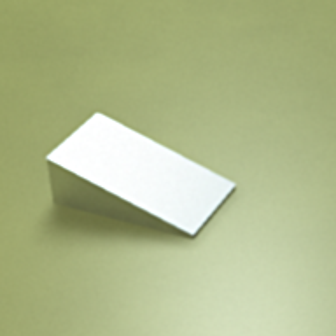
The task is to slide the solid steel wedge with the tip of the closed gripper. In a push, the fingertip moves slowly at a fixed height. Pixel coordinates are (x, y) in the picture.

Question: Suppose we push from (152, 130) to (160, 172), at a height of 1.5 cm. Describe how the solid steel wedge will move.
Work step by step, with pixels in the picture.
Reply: In the picture, it goes mostly down.
The center of mass is at (125, 176). Projected to the push's height, it's at (124, 167).
The push's line passes right of the center of mass.
Pushing down, right of the center of mass, turns it clockwise.
Answer: It slides, and turns clockwise by about 35° (seen from above).
